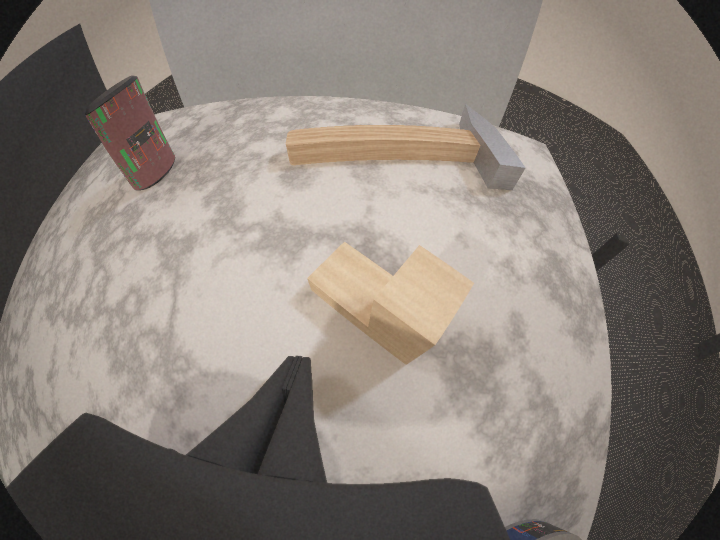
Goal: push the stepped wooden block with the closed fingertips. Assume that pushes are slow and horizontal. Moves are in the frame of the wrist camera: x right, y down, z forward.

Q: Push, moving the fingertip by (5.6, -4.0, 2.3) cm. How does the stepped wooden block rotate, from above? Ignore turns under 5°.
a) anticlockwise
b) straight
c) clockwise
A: c

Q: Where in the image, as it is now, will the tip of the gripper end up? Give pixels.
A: (402, 289)
